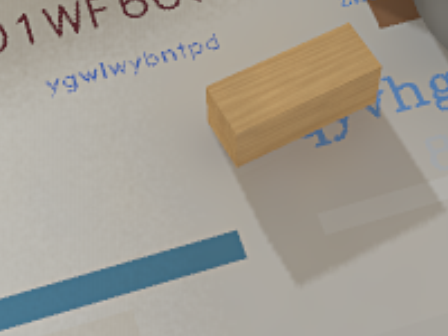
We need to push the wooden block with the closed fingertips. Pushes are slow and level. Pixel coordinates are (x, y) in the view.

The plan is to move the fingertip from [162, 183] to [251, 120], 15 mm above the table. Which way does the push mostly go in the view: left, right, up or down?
right

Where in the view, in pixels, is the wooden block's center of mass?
[293, 94]

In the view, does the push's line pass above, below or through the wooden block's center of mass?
Through it

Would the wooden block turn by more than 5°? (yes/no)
no
